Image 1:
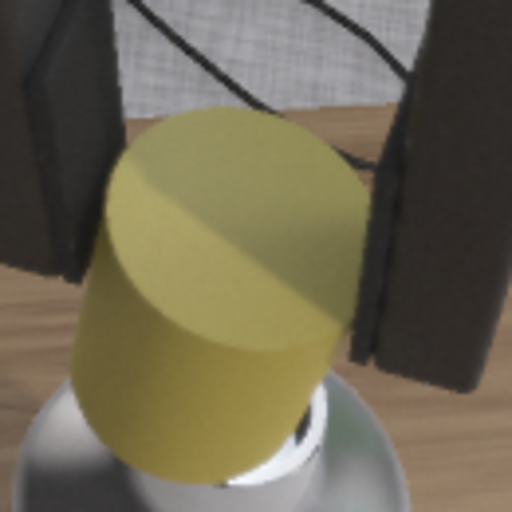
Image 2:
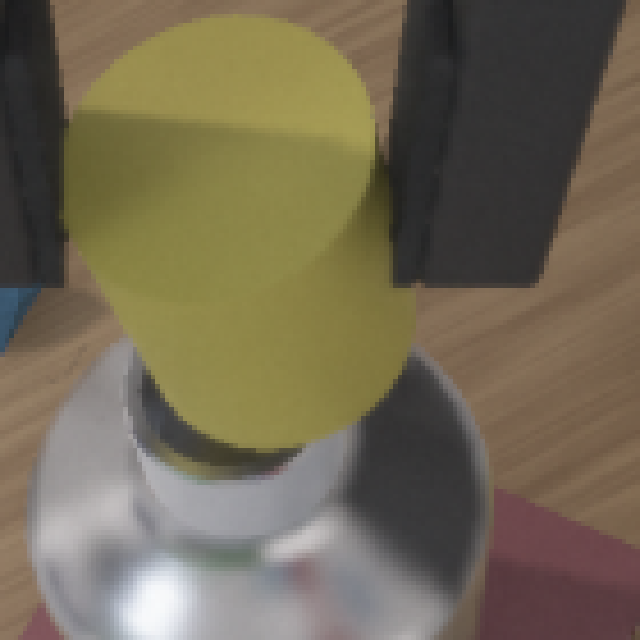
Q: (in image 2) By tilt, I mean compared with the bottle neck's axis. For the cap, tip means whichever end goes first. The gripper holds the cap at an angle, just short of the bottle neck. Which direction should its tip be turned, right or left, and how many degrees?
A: Left, 7 degrees
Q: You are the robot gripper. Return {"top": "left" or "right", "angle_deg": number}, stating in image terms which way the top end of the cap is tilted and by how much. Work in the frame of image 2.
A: {"top": "left", "angle_deg": 7}
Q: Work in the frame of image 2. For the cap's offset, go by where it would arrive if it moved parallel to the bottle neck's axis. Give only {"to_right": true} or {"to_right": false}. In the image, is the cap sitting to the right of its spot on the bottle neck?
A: {"to_right": true}
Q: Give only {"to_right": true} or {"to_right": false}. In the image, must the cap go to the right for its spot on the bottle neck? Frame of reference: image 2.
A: {"to_right": false}
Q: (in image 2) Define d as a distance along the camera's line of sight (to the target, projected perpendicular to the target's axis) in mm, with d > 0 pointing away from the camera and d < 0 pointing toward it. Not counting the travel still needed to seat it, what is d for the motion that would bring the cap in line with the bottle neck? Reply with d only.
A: -1.8
